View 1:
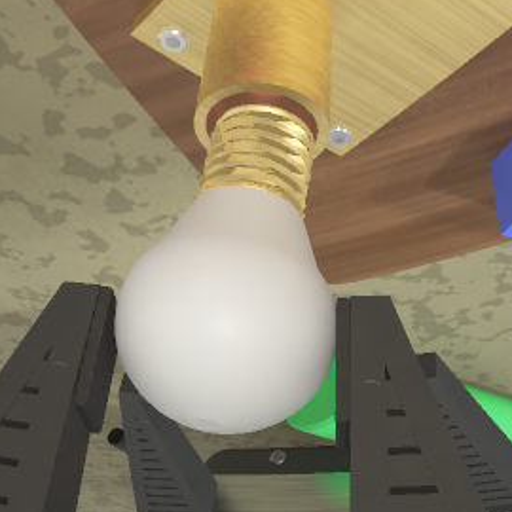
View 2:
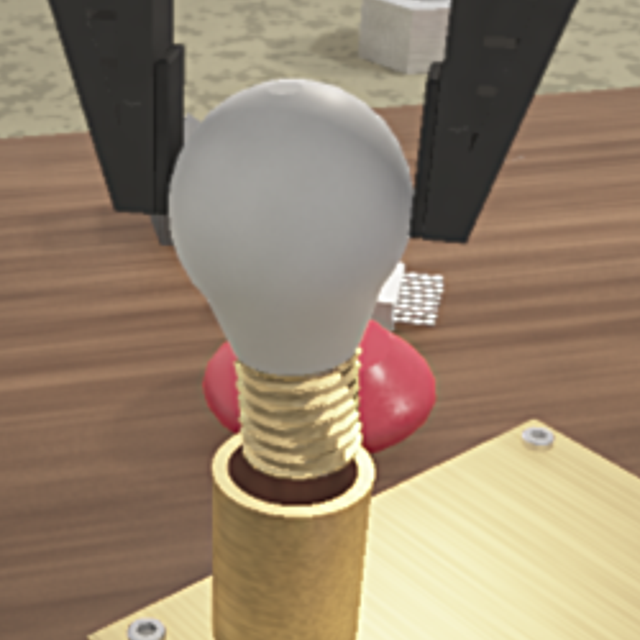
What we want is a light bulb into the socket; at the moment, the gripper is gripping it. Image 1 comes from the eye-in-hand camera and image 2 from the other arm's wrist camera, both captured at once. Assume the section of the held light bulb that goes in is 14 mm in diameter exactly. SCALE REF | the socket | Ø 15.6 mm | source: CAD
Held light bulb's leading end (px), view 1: [264, 135]
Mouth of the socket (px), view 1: [261, 129]
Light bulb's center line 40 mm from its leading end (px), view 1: [210, 408]
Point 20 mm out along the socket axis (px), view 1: [250, 249]
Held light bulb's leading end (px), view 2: [300, 448]
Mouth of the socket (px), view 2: [292, 467]
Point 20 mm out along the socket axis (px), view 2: [301, 314]
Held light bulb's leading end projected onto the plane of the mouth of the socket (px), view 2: [300, 462]
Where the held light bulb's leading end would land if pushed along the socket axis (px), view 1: [265, 124]
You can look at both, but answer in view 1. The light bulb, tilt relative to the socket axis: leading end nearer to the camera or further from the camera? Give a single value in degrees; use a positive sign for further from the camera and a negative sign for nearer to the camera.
-1
